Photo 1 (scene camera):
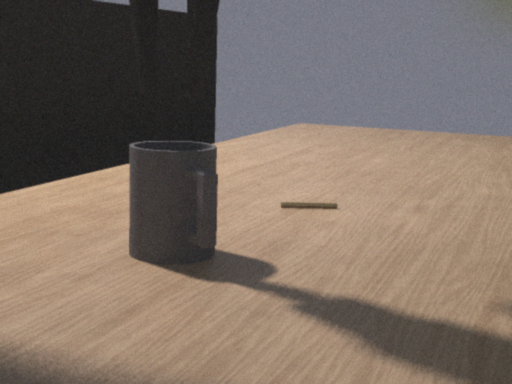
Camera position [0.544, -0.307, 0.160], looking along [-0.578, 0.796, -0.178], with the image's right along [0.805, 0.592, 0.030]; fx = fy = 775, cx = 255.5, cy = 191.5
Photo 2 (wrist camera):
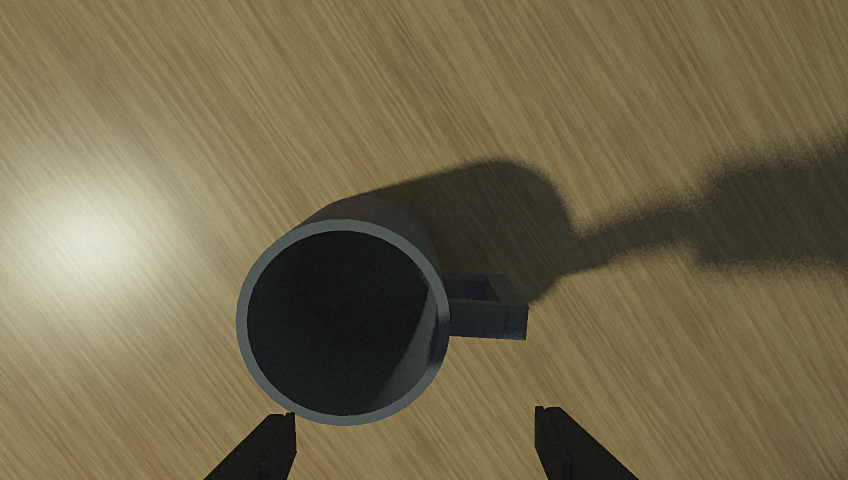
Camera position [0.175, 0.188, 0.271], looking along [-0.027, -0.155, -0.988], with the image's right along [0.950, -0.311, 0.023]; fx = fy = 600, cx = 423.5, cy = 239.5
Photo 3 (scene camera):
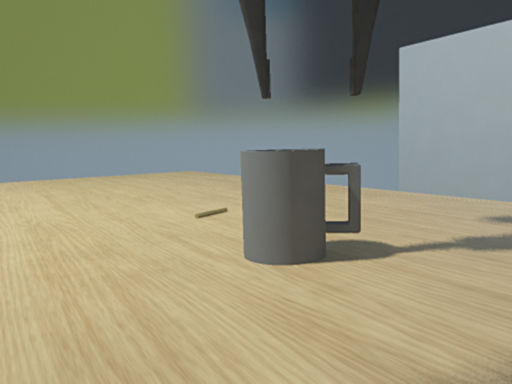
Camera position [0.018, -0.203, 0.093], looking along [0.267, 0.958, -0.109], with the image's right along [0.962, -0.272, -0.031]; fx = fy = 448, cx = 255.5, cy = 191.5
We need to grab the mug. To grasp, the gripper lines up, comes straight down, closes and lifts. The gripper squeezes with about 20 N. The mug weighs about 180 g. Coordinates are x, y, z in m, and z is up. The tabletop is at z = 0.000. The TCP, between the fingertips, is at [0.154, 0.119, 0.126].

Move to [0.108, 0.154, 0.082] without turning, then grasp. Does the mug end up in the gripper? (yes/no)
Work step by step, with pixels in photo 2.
Open fingertips: [150, 312] and [340, 308]
Their height above the table: 0.082 m
Way in: clear.
The fingers overlap it by 0.005 m from their tips.
Width at the pads: 0.004 m
Once gripped, the pads press on it head-on.
Weight: about 180 g
Center of mass: [373, 290], 0.039 m horizontally from the middle of where it's gripped
The pads can hold that.
Answer: yes
